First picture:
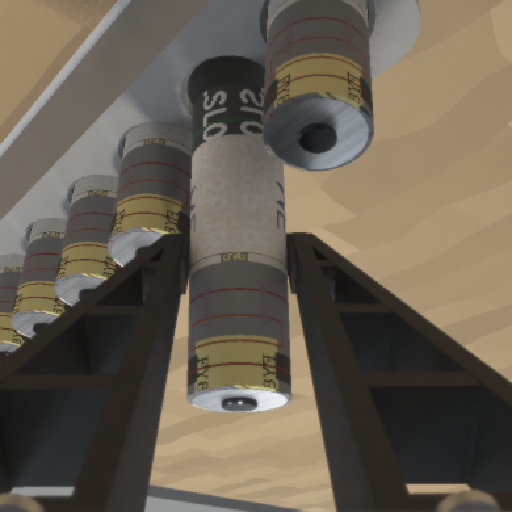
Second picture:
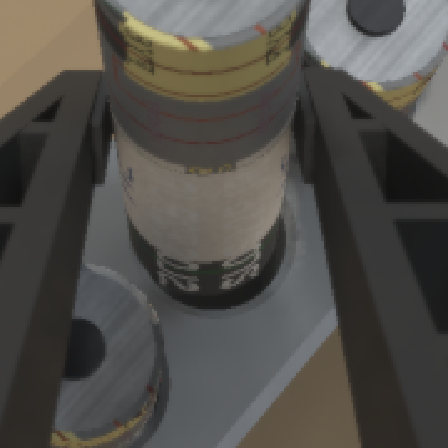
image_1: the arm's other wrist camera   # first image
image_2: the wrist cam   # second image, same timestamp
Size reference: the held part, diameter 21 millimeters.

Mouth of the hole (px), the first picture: (231, 96)
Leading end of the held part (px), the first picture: (237, 111)
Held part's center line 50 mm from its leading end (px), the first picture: (238, 308)
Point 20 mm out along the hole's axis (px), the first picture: (226, 160)
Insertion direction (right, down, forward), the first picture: [0.05, -0.88, 0.48]
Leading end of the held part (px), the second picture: (203, 225)
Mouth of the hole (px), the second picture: (213, 235)
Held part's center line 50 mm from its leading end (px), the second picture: (202, 53)
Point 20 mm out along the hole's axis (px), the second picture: (223, 199)
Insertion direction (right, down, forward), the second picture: [-0.05, 0.24, 0.97]
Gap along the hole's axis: 4.8 mm
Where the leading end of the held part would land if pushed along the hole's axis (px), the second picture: (201, 233)
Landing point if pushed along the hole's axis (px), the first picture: (238, 97)

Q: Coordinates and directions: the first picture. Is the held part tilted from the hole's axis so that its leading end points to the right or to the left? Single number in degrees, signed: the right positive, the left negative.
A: -3.8

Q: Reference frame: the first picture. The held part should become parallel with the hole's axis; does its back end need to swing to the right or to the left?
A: Left

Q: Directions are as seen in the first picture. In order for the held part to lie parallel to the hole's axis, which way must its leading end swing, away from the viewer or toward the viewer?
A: Away

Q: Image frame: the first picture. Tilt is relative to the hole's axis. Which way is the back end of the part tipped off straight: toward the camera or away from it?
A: The back end is tipped away from the camera.

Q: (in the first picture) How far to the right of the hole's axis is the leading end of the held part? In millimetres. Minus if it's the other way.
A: 1.7

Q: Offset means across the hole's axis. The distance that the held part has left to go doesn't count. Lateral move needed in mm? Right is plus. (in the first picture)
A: -1.7 mm
